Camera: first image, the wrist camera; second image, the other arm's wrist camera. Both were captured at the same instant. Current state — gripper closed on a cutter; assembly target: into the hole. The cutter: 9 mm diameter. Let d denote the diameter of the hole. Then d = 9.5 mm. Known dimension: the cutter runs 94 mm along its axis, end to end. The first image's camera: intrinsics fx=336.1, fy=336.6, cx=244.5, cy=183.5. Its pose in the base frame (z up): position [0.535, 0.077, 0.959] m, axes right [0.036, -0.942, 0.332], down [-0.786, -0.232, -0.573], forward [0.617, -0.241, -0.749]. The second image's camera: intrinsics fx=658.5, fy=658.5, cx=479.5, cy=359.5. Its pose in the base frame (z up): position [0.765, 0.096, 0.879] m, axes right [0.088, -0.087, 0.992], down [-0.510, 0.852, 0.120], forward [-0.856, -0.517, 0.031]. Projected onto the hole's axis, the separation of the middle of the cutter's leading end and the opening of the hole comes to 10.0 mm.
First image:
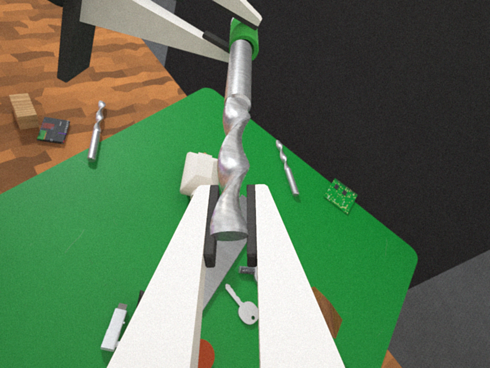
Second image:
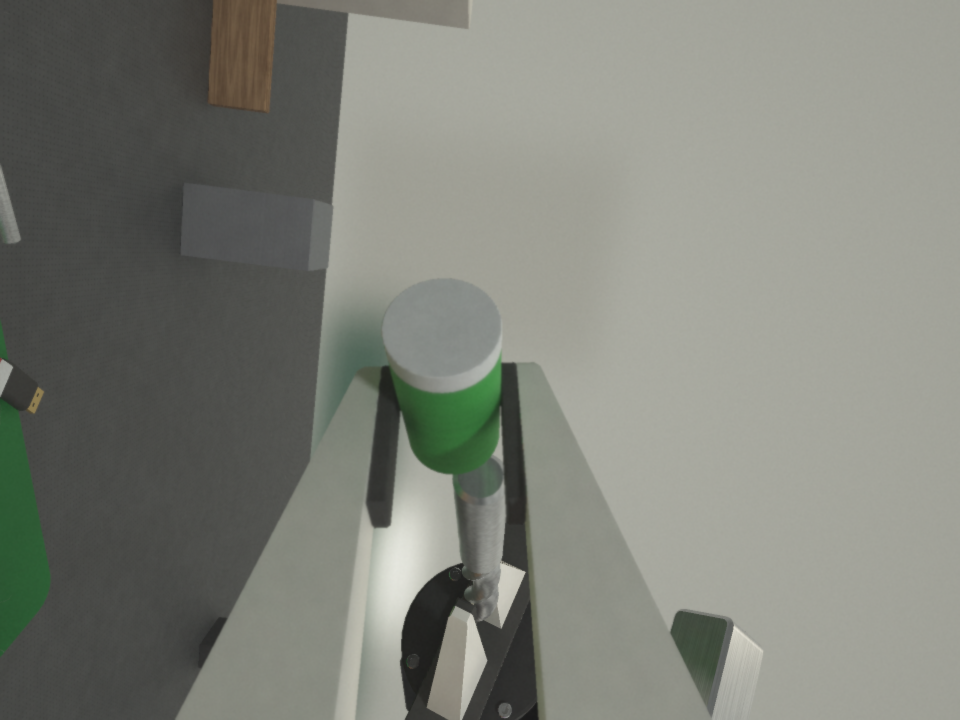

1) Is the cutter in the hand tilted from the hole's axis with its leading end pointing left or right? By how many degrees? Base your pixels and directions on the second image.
Right, 1°
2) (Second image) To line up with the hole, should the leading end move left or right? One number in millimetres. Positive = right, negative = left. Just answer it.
-3.5
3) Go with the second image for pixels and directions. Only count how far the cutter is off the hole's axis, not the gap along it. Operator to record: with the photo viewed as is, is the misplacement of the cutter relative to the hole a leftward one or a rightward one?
Rightward
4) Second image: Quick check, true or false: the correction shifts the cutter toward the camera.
False
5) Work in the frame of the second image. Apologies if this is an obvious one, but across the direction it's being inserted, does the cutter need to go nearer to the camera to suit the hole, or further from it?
further
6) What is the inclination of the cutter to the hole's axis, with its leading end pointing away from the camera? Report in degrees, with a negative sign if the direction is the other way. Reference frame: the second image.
1
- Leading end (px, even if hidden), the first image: [241, 49]
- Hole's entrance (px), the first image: [243, 49]
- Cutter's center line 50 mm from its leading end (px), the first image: [236, 120]
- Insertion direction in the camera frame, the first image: [0.00, -0.72, 0.69]
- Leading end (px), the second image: [480, 476]
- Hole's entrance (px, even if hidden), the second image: [454, 432]
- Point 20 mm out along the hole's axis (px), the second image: [459, 481]
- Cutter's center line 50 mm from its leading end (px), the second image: [481, 562]
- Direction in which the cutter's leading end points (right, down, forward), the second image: [0.00, -0.53, -0.85]
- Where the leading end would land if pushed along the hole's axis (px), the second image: [479, 450]
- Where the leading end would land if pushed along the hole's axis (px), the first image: [241, 39]
